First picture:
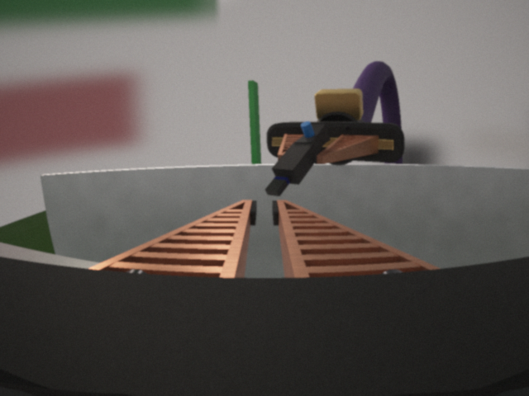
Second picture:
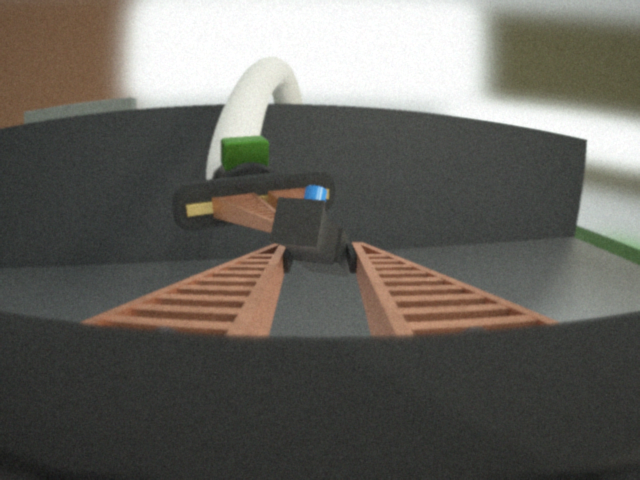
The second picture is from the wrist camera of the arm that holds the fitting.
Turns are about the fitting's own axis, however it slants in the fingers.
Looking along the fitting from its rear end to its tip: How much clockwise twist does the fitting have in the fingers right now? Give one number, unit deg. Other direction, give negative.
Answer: 10
